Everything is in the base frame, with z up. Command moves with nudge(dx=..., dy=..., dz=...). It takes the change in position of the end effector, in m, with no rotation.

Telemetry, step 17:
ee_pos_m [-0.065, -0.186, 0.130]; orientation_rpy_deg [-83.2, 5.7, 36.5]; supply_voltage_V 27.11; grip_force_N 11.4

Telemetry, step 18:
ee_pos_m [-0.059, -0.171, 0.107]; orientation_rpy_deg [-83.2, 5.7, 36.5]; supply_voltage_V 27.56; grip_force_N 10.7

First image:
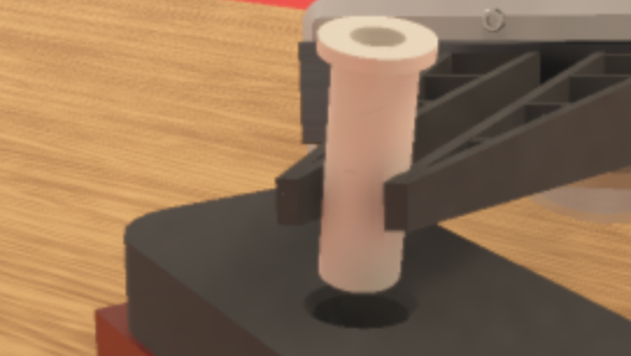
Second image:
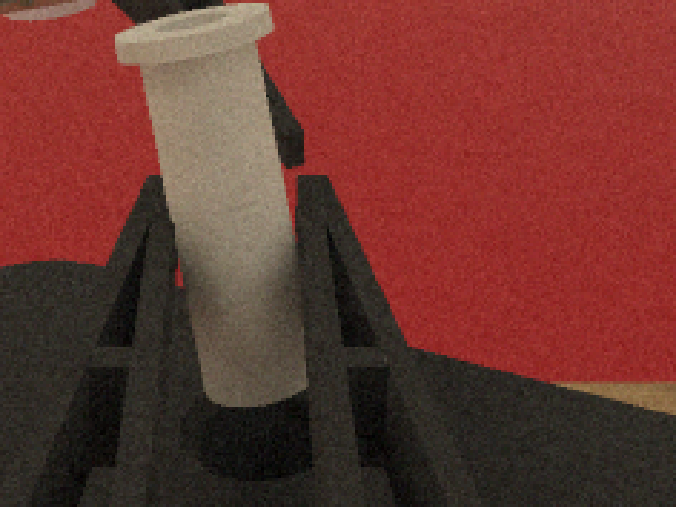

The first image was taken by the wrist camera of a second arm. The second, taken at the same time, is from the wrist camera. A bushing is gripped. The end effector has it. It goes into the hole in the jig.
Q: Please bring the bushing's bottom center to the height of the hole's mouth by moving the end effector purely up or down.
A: nudge(dx=0.000, dy=0.000, dz=-0.005)

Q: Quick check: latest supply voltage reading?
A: 27.56 V

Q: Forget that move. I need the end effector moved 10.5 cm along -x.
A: nudge(dx=-0.105, dy=0.000, dz=0.000)
